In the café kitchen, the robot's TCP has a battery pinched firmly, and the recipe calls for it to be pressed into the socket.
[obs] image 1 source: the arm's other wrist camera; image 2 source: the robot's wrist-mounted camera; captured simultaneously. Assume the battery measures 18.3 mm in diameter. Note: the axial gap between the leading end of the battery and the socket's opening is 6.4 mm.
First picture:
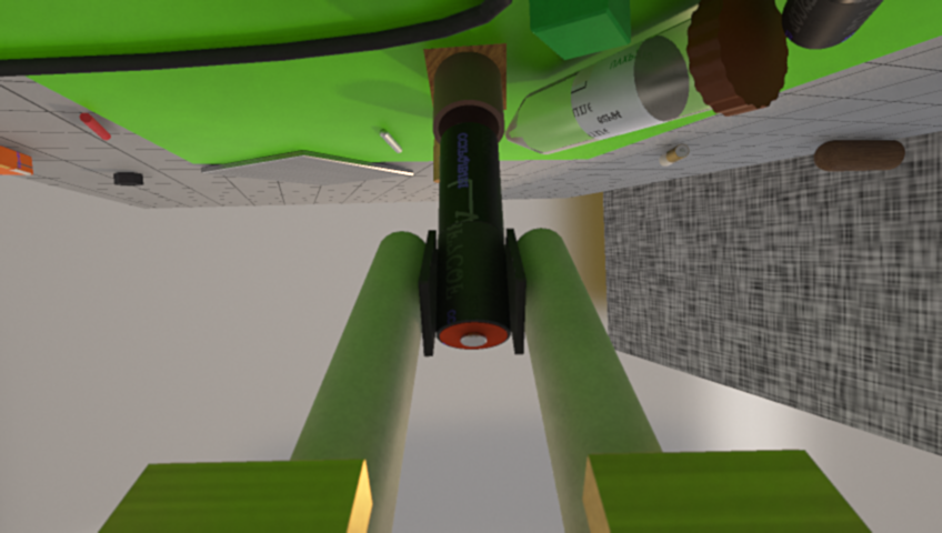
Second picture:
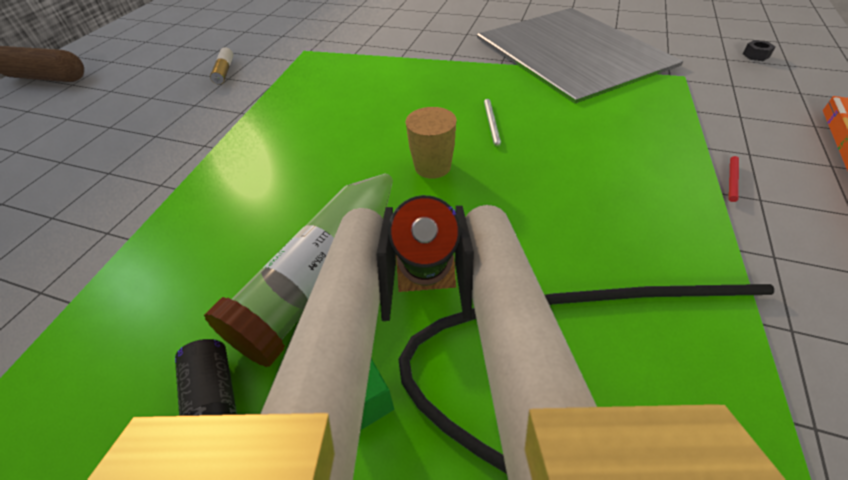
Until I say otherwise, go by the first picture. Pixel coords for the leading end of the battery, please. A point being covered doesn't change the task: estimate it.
[469, 143]

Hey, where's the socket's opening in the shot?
[468, 129]

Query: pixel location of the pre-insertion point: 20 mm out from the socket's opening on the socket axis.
[469, 176]

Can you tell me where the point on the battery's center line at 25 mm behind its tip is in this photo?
[470, 206]

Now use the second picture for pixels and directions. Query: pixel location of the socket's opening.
[425, 256]

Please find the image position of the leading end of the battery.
[425, 254]

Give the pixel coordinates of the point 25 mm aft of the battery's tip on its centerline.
[424, 248]

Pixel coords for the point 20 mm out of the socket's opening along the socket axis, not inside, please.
[425, 251]

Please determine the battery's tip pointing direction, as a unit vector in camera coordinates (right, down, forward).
[0.00, 0.13, 0.99]

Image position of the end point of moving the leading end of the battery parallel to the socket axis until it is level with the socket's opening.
[425, 256]

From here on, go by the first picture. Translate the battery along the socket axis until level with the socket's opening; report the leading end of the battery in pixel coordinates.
[468, 129]
